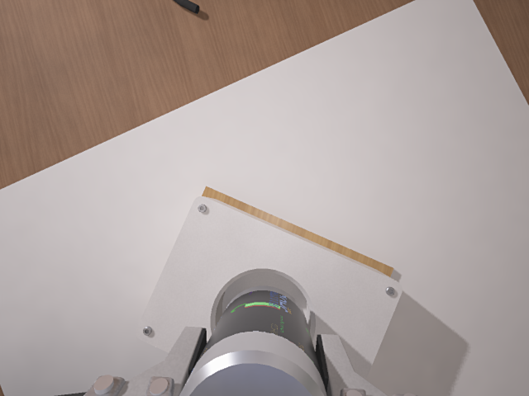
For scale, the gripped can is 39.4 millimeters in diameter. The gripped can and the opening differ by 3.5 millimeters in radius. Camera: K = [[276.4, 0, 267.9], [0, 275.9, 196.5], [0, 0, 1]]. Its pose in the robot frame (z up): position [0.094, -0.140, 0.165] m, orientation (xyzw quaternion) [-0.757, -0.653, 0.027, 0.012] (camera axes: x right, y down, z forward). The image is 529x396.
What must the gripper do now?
It's lined up and straight, so push it straight in.
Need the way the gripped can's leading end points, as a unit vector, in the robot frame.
[0.00, 0.01, -1.00]
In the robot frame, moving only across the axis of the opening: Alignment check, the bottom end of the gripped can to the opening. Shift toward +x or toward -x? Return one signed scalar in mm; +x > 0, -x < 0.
-1
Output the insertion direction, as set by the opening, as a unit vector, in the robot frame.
[0.00, 0.00, -1.00]
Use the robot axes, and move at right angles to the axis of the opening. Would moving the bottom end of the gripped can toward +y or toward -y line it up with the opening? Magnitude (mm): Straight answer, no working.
-y, 1 mm
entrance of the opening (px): (262, 321)
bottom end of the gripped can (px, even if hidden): (264, 328)
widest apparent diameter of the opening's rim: 99 px
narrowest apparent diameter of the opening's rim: 96 px
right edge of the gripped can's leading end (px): (302, 333)
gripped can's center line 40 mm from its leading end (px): (257, 382)
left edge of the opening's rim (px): (214, 316)
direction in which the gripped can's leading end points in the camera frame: [0.03, 0.05, 1.00]
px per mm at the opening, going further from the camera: 2.1
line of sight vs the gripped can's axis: 23°
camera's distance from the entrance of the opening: 14.4 cm
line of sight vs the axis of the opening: 21°
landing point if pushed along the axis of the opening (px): (264, 323)
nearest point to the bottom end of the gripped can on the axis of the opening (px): (262, 326)
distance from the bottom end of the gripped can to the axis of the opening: 1 mm
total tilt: 0°
